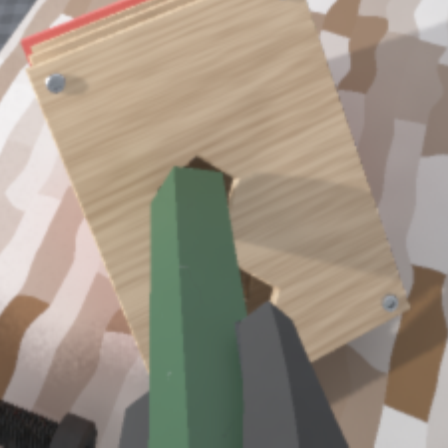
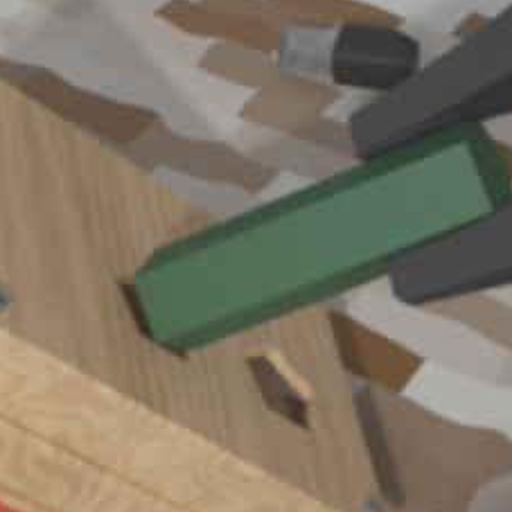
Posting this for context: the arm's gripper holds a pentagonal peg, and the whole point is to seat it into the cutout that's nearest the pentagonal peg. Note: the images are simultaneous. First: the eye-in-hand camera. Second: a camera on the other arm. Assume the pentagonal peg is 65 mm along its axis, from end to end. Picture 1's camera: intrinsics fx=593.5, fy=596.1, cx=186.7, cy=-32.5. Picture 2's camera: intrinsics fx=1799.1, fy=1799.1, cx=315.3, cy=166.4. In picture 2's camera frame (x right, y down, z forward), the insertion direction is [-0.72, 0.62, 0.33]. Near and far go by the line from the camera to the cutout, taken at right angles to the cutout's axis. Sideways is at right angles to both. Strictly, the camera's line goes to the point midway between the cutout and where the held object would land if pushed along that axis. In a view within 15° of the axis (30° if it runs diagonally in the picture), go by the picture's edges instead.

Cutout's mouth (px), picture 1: (199, 197)
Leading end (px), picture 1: (191, 197)
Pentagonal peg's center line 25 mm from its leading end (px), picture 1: (199, 280)
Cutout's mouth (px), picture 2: (160, 315)
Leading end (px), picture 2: (165, 302)
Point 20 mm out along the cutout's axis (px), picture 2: (239, 247)
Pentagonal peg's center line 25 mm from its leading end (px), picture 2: (286, 254)
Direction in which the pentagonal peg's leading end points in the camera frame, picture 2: [-0.85, 0.36, 0.38]
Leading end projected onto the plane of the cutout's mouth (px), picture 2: (150, 316)
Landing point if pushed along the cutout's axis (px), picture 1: (188, 190)
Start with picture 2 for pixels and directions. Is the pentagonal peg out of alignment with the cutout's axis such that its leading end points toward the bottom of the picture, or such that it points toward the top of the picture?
Up
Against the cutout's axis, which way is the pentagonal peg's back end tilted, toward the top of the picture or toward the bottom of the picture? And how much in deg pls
17 degrees down
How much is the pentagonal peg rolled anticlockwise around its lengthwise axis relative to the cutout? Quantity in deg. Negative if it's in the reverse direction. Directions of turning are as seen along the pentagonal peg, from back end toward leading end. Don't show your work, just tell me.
+25
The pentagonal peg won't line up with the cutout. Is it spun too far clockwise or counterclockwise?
It's spun 25° too far counterclockwise.
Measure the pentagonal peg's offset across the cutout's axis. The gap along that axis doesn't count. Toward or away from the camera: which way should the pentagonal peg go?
Away from the camera
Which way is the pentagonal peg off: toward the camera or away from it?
Toward the camera, 3.4 mm.
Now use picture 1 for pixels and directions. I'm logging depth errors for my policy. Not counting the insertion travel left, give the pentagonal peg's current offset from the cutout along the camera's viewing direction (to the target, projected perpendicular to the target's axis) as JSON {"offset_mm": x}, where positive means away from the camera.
{"offset_mm": -3.1}
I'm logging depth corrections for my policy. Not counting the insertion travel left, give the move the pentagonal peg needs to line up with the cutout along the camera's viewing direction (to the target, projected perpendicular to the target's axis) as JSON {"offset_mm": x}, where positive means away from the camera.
{"offset_mm": 3.1}
